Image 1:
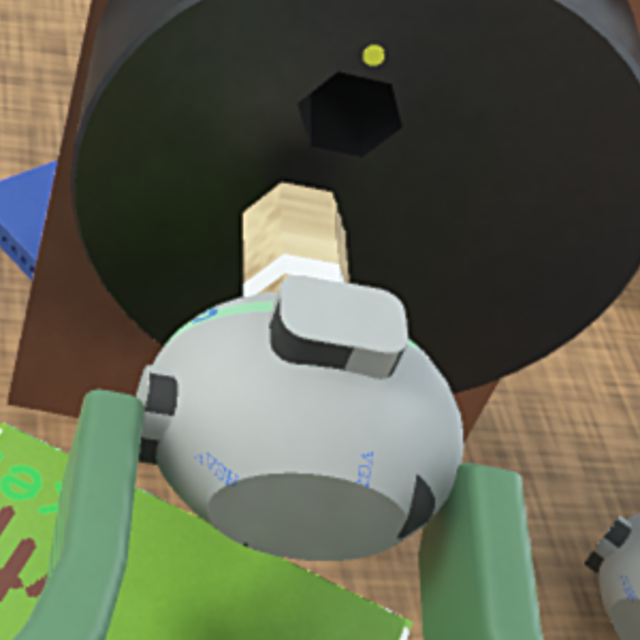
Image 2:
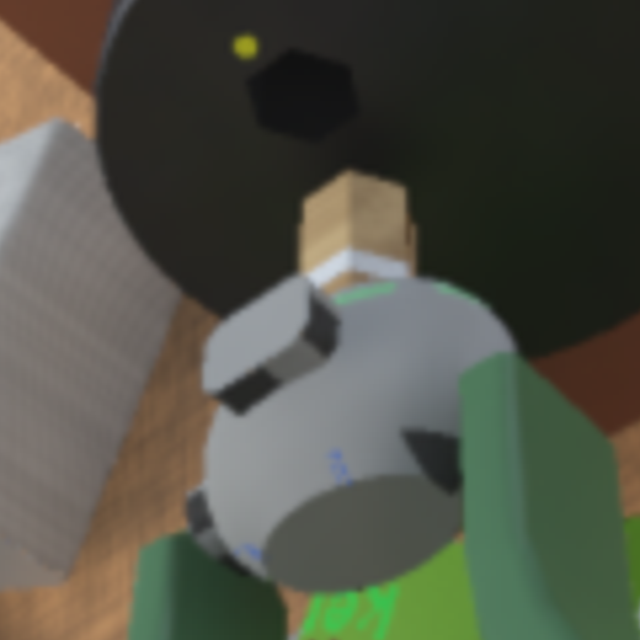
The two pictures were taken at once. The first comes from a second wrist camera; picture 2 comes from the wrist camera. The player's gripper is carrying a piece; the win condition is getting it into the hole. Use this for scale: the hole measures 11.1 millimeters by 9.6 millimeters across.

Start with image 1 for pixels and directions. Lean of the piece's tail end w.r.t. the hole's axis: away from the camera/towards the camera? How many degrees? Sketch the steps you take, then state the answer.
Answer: Tip at (294, 220)
30 mm back along its center line: (304, 439)
If it were straight, that would be at (291, 441)
The difference has a component of 1.5 px towards the camera
At about 7.35 px/mm, that's 1.5 / 7.35 = 0.2 mm
Its tail end leans asin(0.2 / 30) = 0° that way
=> 0 deg
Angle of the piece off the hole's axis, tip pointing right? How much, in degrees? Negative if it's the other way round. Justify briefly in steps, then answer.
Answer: Tip at (294, 220)
30 mm back along its center line: (304, 439)
If it were straight, that would be at (291, 441)
The difference has a component of 13.5 px right
At about 11.29 px/mm, that's 13.5 / 11.29 = 1.2 mm
Its tail end leans asin(1.2 / 30) = 2° that way, so its tip points left
=> -2
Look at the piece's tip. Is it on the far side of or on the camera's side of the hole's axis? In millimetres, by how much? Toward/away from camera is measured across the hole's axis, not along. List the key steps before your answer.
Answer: Image 1: tip at (294, 220), hole at (350, 115)
Image 2: tip at (358, 214), hole at (303, 97)
Let g be the gap along the axis, d the offset away from image 1's camera, and s the offset to the right in image 1
s ≈ -5.8 mm
In image 1 it looks 10.5 mm out along the axis: 0.6 g + 0.8 d + 0.03 s = 10.5
In image 2 it looks 5.8 mm across the axis (right is positive): 0.88 d + 0.48 s = 5.8
Solving: g = 4.8 mm, d = 9.8 mm
=> 9.8 mm to the far side
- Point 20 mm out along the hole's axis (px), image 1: (354, 248)
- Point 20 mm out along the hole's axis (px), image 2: (294, 243)
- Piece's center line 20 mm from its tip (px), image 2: (360, 364)
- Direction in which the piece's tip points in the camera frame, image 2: [0.04, -0.67, 0.74]
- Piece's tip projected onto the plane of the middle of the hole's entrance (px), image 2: (359, 182)
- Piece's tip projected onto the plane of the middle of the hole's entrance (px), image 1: (294, 191)
